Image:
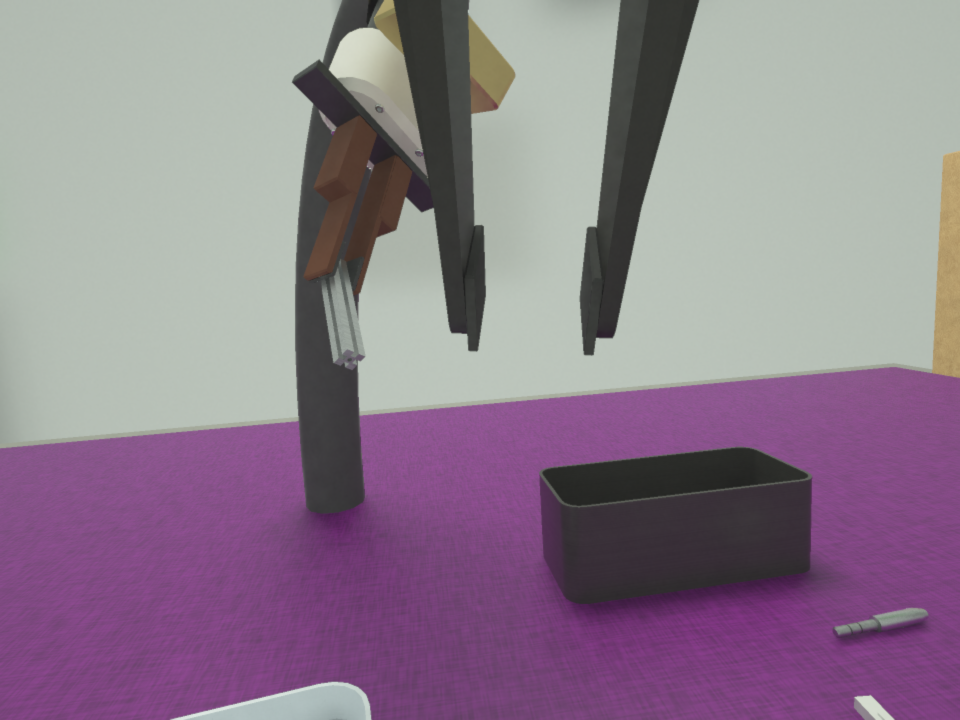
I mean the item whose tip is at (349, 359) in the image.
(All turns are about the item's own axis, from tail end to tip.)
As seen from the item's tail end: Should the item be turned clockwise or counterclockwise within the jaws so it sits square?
counterclockwise
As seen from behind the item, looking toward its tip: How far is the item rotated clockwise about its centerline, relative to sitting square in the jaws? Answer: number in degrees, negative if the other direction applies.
9
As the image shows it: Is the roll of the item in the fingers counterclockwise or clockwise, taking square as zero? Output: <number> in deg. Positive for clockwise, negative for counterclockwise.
-9
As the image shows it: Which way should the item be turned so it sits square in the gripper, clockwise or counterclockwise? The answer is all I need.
clockwise
